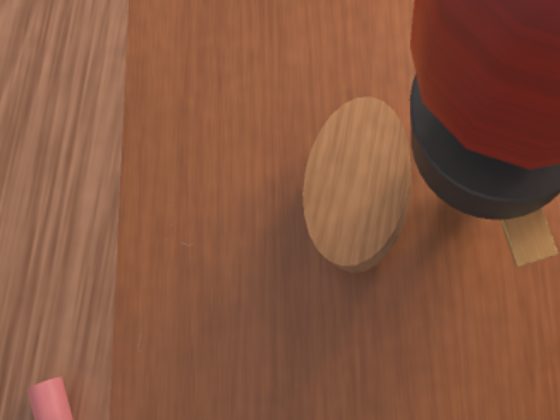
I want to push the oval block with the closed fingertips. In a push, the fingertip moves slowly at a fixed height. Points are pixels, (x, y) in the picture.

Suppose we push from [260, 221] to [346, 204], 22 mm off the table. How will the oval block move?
It slides, and turns counterclockwise by about 15° (seen from above).

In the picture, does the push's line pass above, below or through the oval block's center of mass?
Below it

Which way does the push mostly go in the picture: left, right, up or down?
right
